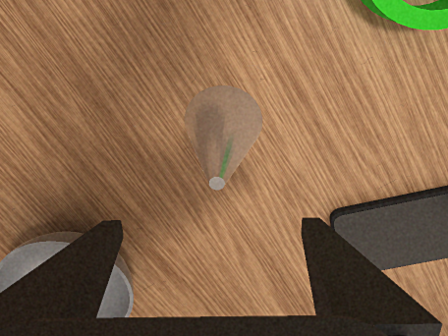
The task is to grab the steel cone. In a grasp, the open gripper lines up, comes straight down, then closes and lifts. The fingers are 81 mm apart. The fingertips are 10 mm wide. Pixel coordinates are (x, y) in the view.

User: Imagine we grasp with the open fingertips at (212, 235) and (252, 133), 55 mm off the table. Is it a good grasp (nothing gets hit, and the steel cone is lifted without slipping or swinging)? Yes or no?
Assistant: No
